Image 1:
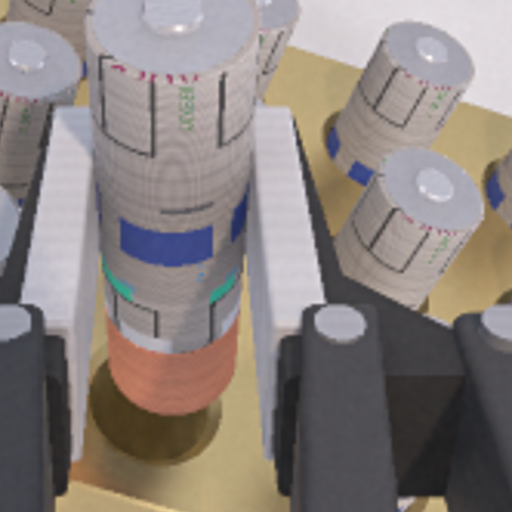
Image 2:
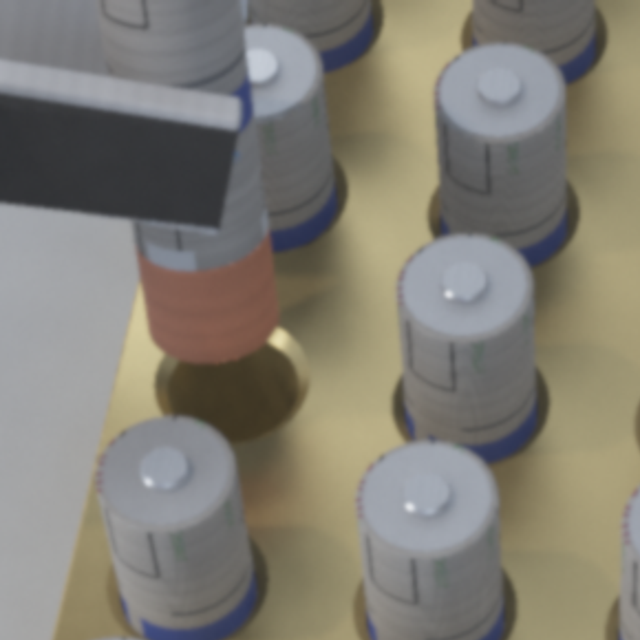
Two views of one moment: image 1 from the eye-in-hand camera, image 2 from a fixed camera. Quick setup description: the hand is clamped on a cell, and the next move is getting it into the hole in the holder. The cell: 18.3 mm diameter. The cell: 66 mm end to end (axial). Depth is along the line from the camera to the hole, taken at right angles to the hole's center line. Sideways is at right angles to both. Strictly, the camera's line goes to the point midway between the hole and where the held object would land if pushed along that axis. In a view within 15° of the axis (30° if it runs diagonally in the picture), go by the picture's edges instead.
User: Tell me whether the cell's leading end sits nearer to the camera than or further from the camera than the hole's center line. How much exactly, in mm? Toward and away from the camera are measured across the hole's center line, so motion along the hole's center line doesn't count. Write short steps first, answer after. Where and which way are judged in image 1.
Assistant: Image 1: lower end at [172, 357], hole at [151, 396]
Image 2: lower end at [214, 323], hole at [231, 381]
Let g be the gap along the axis, d the offset away from image 1's camera, and s the offset to the right in image 1
s ≈ 0.2 mm
In image 1 it looks 6.1 mm out along the axis: 0.54 g + 0.84 d = 6.1
In image 2 it looks 8.2 mm out along the axis: 0.6 g - 0.41 d - 0.69 s = 8.2
Solving: g = 13.1 mm, d = -1.2 mm
=> 1.2 mm nearer
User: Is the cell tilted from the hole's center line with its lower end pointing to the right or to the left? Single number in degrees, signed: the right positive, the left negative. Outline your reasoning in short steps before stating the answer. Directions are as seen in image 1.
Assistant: Lower end at [172, 357]
50 mm back along its center line: [172, 117]
If it were straight, that would be at [286, 122]
The difference has a component of 103.0 px to the left
At about 8.87 px/mm, that's 103.0 / 8.87 = 11.6 mm
Its tail end leans asin(11.6 / 50) = 13° that way, so its lower end points to the right
=> 13
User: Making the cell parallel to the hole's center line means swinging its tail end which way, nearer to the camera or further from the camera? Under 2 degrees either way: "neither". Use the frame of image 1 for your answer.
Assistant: Further
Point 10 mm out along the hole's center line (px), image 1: [168, 361]
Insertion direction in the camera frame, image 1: [-0.26, 0.71, 0.66]
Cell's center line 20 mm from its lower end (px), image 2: [197, 205]
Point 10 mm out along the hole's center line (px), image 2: [225, 338]
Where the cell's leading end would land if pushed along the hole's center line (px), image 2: [223, 380]
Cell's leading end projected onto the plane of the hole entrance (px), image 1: [150, 403]
